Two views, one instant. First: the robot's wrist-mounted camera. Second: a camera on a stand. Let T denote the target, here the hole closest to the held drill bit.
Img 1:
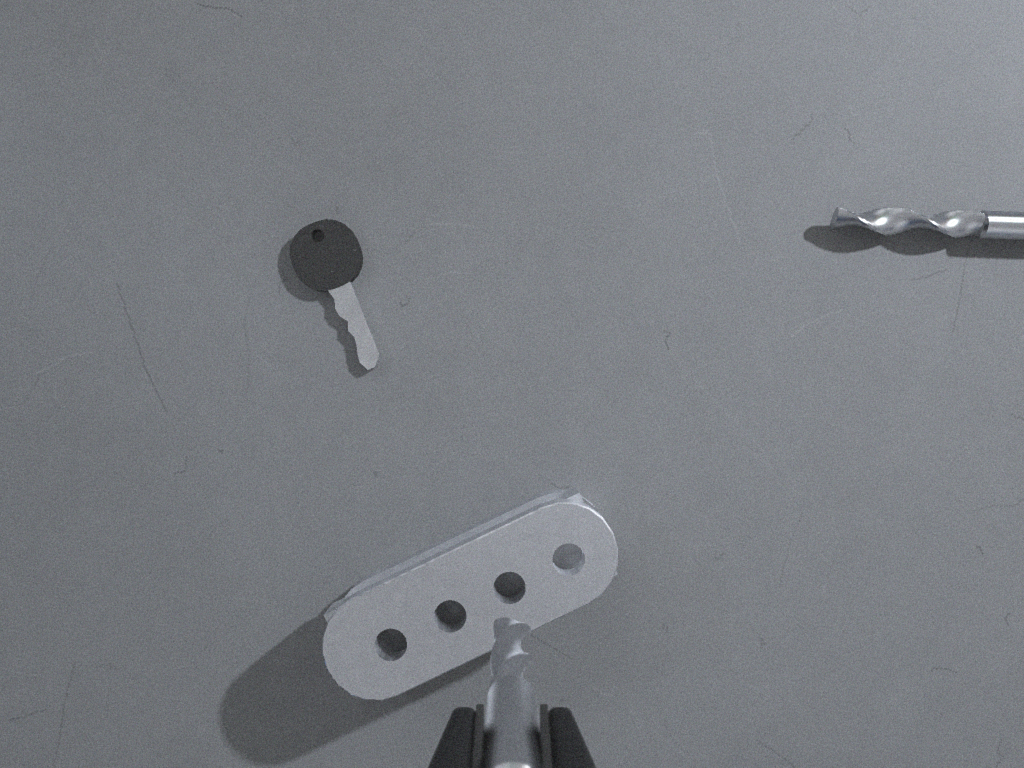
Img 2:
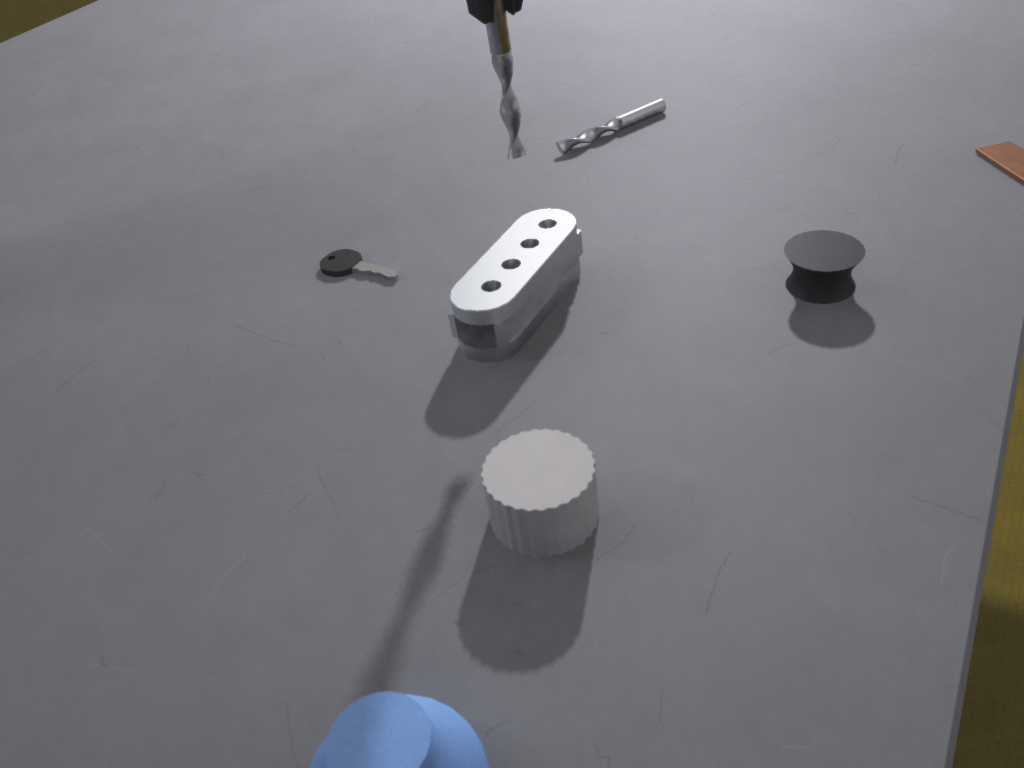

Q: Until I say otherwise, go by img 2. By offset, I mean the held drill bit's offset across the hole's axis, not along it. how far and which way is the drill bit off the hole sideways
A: 0.8 mm left
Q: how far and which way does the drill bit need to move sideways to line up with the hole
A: 0.8 mm right
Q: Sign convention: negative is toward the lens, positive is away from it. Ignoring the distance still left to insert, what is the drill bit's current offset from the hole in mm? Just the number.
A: 1.3
